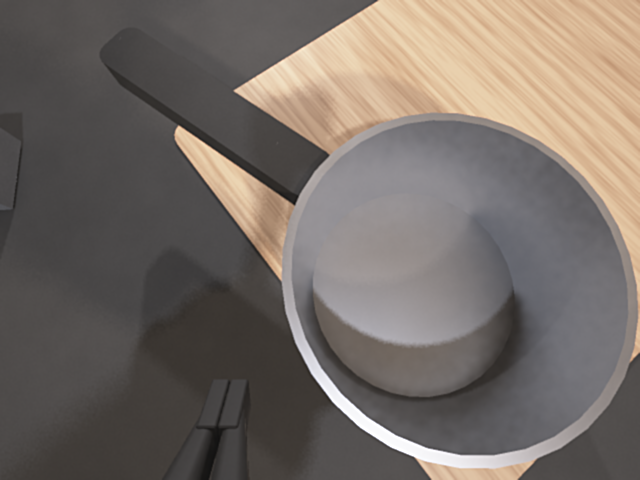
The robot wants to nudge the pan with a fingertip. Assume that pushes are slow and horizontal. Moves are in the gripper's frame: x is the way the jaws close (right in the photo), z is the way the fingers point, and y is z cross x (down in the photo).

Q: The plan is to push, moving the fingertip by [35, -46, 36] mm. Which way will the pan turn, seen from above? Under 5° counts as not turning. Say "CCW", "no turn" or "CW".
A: CW

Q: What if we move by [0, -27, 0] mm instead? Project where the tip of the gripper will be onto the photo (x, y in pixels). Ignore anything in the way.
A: [224, 333]

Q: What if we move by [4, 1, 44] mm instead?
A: [260, 321]

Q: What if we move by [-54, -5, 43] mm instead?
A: [132, 311]
